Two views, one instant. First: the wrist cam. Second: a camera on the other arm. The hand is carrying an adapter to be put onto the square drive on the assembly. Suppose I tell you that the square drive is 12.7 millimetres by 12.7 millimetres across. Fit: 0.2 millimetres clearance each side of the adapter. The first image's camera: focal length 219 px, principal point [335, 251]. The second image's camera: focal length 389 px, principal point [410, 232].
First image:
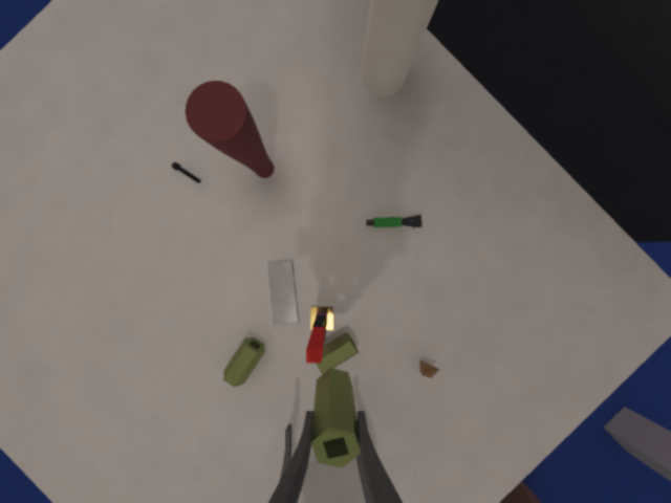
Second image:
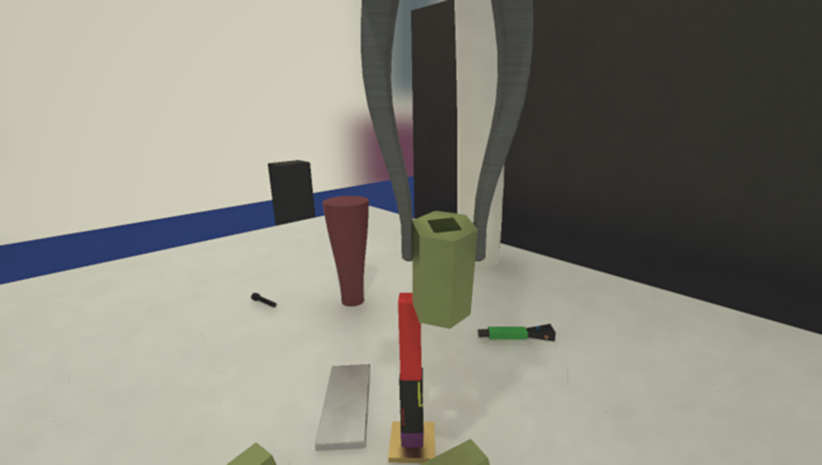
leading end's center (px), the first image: [334, 383]
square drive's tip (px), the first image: [313, 355]
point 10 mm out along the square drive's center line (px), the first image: [312, 361]
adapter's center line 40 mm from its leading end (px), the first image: [335, 432]
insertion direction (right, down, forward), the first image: [0.00, 0.00, 1.00]
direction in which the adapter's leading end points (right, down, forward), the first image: [-0.02, -0.19, 0.98]
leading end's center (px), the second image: [441, 309]
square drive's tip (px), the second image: [409, 297]
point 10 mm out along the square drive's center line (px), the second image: [409, 281]
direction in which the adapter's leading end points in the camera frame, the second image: [0.01, 0.88, 0.48]
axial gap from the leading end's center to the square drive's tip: 4.2 mm
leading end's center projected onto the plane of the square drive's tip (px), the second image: [441, 316]
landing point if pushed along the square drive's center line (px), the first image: [334, 380]
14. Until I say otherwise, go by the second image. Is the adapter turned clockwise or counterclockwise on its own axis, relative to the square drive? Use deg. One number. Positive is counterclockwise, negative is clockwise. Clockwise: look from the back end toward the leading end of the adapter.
15
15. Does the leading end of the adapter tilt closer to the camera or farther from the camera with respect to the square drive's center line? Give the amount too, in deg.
farther, 11 deg
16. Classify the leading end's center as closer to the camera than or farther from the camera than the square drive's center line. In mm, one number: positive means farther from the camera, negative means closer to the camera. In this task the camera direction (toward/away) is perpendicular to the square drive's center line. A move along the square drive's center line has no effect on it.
-21.0
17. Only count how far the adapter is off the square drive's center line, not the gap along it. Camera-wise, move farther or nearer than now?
Farther
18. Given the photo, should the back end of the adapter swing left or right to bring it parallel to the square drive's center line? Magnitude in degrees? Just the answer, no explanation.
left, 1 deg
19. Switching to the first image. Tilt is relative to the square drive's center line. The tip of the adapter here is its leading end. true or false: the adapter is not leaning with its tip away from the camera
true
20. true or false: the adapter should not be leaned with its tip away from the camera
false
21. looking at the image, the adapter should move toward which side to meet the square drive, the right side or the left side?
the left side
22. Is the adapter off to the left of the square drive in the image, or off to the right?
It's off to the right.
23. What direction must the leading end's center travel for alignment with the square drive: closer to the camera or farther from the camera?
closer
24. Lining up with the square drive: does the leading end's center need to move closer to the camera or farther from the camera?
closer
